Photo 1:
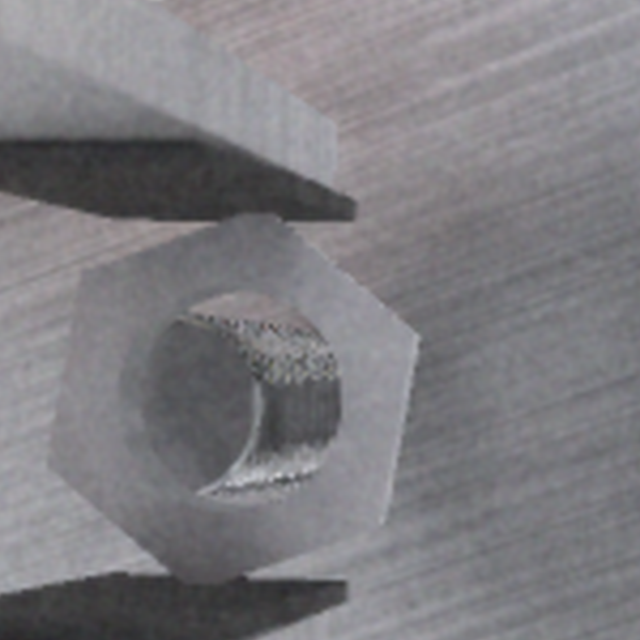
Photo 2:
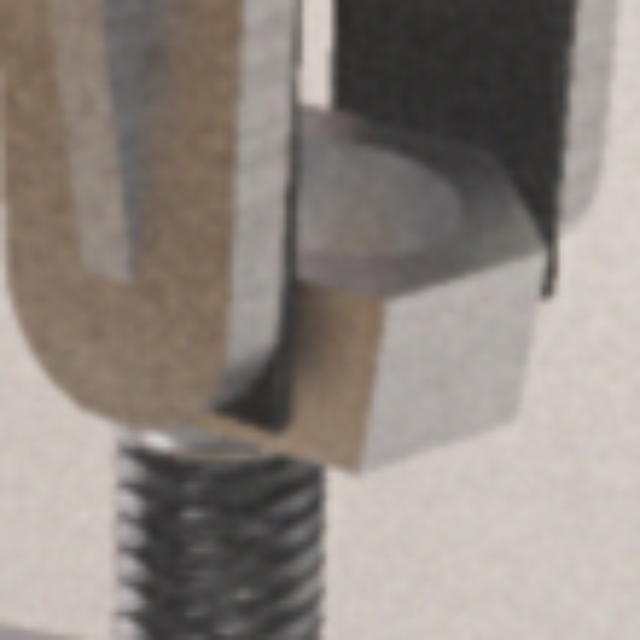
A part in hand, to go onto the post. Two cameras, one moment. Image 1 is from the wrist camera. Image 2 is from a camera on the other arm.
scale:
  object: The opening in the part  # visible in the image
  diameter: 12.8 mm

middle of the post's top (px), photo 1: [168, 407]
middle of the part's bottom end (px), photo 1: [245, 398]
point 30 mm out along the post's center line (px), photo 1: [18, 406]
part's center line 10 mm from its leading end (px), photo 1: [229, 399]
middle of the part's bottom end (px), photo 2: [313, 369]
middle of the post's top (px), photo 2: [220, 403]
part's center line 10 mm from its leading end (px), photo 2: [339, 200]
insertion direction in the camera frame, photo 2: [0.01, 0.93, 0.38]
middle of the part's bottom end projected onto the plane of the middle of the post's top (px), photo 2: [312, 429]
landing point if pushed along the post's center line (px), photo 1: [258, 399]

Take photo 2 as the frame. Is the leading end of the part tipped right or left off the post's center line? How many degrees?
left, 6 deg

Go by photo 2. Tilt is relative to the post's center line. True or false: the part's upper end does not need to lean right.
true

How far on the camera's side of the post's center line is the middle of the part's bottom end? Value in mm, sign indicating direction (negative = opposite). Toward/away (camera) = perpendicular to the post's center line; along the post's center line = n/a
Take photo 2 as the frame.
3.0

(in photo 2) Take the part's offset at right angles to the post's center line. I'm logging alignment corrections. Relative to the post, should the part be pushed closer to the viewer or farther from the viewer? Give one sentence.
It should be pushed farther from the viewer.

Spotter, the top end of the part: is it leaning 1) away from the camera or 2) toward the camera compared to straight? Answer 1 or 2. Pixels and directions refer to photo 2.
2

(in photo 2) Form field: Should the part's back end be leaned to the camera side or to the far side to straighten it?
The back end should be leaned 5° to the far side.

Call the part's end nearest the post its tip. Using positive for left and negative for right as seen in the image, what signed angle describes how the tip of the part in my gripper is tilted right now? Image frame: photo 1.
8°
